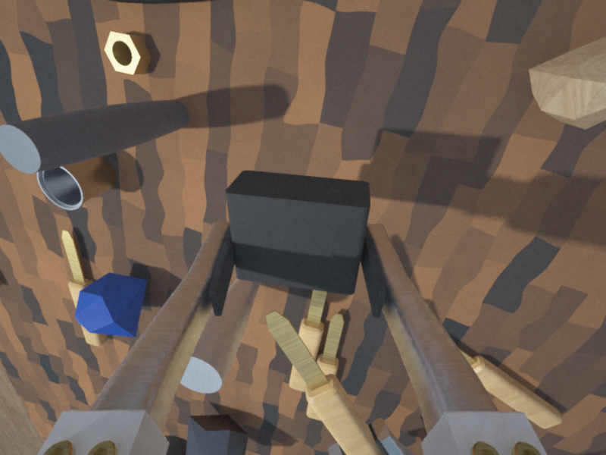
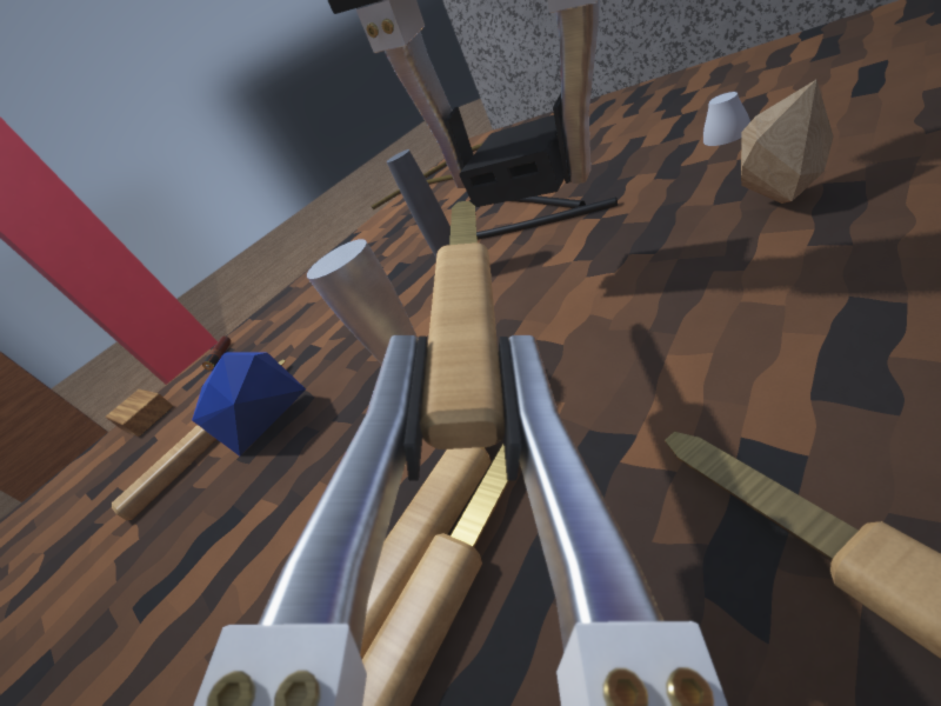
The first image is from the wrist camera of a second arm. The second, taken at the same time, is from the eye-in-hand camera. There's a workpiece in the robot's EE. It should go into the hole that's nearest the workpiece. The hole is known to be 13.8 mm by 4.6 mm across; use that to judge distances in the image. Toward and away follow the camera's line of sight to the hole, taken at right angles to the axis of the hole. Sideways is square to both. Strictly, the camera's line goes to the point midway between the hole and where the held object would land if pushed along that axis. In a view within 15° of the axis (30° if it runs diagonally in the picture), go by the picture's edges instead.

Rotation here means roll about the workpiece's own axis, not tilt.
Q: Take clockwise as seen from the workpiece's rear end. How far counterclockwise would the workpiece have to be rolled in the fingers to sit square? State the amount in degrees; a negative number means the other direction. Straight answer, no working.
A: -6
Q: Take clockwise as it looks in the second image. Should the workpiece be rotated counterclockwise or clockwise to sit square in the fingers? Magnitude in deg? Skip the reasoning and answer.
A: Clockwise, 6 degrees
